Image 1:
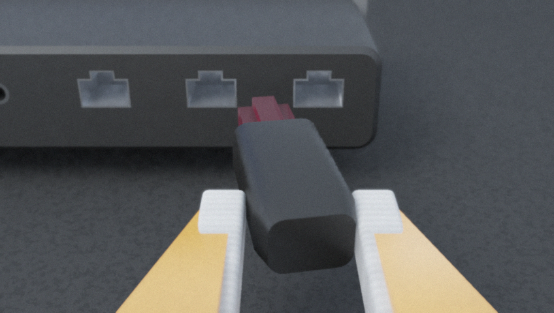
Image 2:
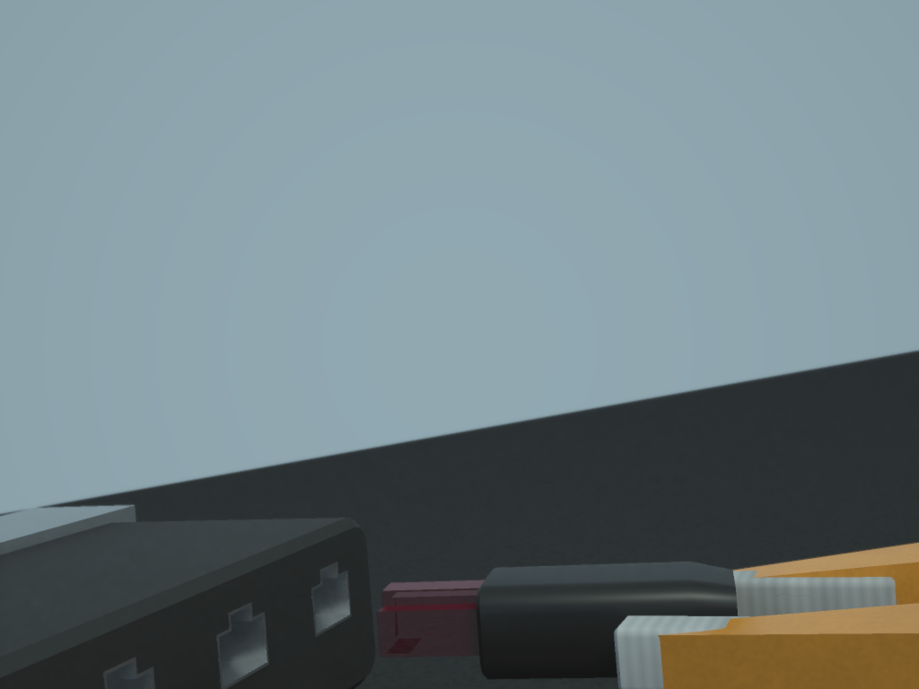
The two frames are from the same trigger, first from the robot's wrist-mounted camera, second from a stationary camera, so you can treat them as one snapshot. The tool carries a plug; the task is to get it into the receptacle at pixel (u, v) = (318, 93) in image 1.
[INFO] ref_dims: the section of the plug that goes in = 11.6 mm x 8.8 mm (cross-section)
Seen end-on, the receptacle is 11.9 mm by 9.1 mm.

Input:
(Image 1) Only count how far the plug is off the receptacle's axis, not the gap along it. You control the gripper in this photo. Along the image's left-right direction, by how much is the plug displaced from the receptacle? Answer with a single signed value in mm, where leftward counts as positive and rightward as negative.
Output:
+13.8 mm
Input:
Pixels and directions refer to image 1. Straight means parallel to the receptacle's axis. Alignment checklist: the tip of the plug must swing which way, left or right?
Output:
right
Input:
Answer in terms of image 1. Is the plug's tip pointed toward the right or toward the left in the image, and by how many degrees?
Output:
Toward the left, 10°
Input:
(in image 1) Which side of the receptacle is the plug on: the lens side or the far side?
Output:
the lens side
